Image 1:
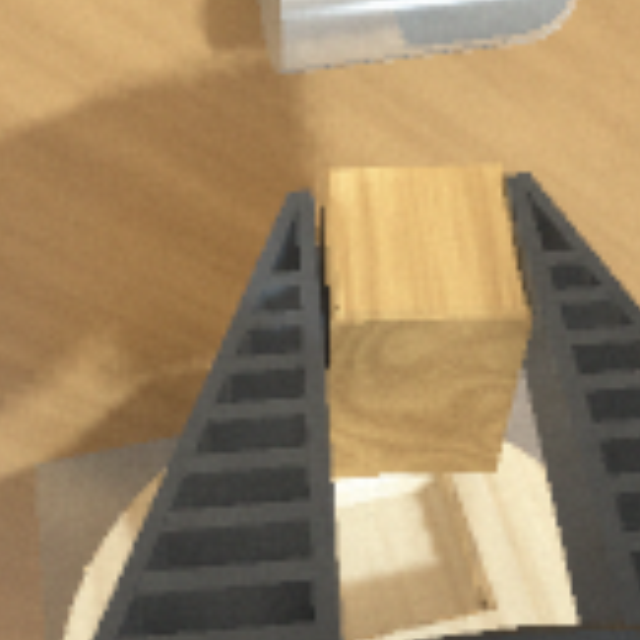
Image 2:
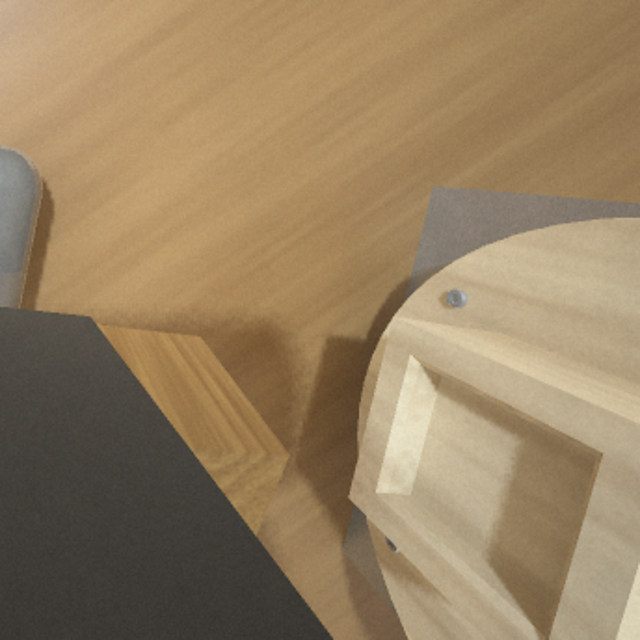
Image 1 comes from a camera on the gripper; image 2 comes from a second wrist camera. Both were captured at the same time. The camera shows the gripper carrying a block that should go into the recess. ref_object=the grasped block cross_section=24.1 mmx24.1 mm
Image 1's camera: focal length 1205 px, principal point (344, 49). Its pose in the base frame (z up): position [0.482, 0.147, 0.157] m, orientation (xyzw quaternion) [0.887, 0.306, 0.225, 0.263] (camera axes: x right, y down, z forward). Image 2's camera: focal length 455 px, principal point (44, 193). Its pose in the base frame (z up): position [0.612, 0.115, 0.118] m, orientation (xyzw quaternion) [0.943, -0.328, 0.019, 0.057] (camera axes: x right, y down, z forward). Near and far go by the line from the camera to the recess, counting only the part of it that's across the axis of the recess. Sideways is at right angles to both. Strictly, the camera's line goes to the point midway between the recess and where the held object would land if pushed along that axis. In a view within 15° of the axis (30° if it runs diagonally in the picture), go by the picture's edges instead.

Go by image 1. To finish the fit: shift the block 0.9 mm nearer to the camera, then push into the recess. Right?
Not yet. That move goes the wrong way. Tilt the block's tail end 4 deg further from the camera, pivoting on its leading end. Turn it 10 deg anticlockwise, as seen from its tail end. Move the block 0.9 mm further from the camera. Then guide it straight in.
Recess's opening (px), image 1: (391, 547)
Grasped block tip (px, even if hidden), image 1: (401, 401)
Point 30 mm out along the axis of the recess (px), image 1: (400, 444)
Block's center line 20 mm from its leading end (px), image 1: (411, 321)
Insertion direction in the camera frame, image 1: [-0.02, 0.79, 0.62]
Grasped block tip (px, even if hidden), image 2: (218, 453)
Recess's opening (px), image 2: (465, 477)
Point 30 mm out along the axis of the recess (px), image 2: (290, 455)
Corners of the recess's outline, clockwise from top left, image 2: (414, 363), (588, 455), (536, 635), (381, 491)
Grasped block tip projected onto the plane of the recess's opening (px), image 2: (469, 483)
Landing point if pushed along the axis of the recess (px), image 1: (389, 552)

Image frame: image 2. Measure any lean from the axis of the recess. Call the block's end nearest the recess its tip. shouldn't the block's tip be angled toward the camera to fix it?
yes

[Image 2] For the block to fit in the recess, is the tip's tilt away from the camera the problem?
Yes
